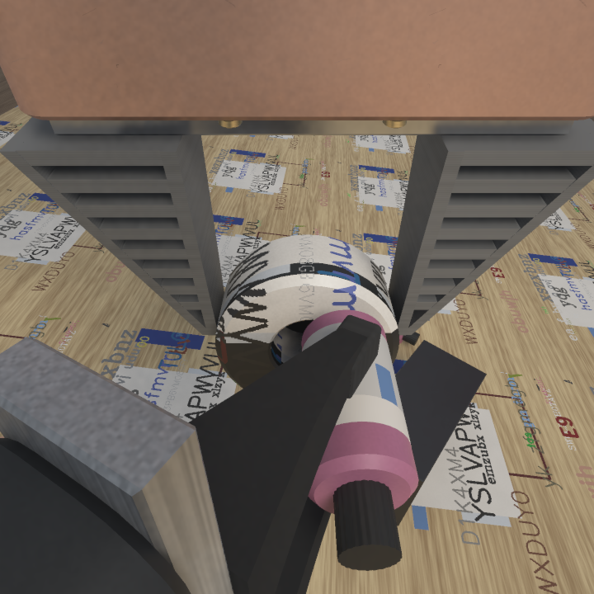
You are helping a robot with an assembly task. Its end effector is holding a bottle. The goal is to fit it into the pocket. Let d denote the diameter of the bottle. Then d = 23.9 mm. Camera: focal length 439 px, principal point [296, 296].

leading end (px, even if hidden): [342, 336]
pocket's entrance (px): [311, 352]
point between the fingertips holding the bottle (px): [356, 383]
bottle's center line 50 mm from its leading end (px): [363, 510]
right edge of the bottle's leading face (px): [377, 334]
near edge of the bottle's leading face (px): [341, 310]
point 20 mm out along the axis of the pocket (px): [312, 404]
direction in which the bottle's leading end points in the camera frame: [0.00, -0.63, 0.78]
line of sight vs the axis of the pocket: 45.1°
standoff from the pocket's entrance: 3.4 mm
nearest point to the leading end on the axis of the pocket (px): [311, 360]
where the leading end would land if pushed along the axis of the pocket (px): [341, 328]
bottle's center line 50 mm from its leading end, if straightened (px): [363, 508]
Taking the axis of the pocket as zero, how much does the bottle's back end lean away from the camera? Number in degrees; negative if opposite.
0.9
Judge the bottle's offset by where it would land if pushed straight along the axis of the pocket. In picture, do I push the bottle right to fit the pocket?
No
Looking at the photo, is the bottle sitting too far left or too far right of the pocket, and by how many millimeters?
Too far right, 9.8 mm
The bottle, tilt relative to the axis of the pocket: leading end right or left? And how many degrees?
left, 0.1°
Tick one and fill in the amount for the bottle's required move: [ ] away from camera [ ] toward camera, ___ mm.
Away from camera, 8.8 mm
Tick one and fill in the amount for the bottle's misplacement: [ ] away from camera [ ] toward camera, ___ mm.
Toward camera, 8.8 mm
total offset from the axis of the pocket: 13.2 mm
